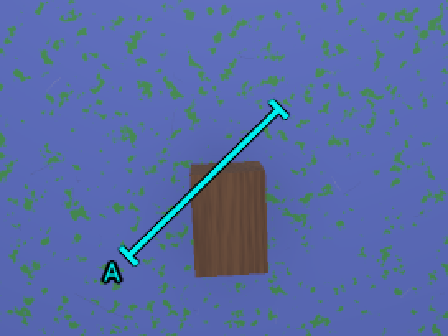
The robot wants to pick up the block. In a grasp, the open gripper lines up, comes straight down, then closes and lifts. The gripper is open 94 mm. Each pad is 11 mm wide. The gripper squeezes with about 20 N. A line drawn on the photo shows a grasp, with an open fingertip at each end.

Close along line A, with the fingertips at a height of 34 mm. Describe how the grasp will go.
The fingers miss it, and close on air.
